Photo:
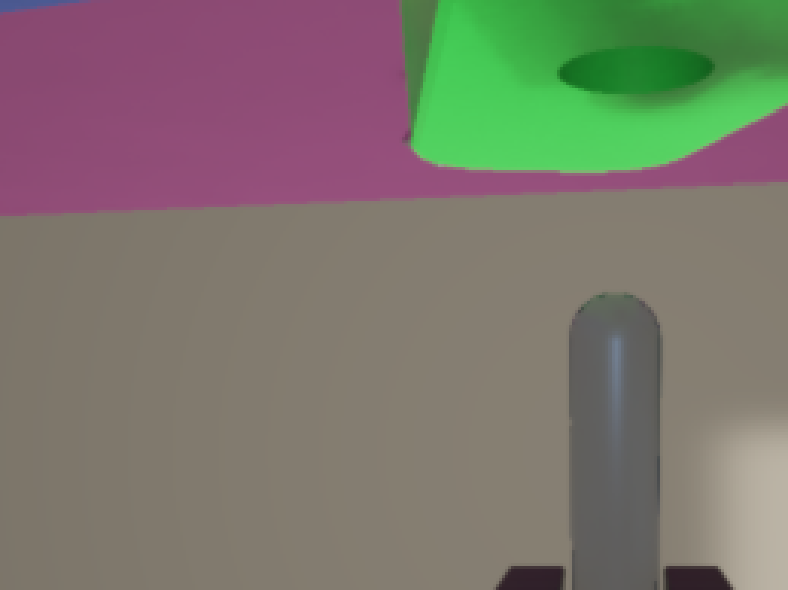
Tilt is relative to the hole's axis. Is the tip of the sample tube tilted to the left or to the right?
The tip is tilted to the right.

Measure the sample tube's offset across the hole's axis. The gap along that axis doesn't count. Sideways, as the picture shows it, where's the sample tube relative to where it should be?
Too far left

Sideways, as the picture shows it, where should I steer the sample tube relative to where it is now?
Further right

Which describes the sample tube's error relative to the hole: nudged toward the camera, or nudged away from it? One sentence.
It's nudged away from the camera.

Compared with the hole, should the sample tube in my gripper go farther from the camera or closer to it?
It should go closer to the camera.

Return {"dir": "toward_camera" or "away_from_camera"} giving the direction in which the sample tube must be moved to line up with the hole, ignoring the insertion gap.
{"dir": "toward_camera"}
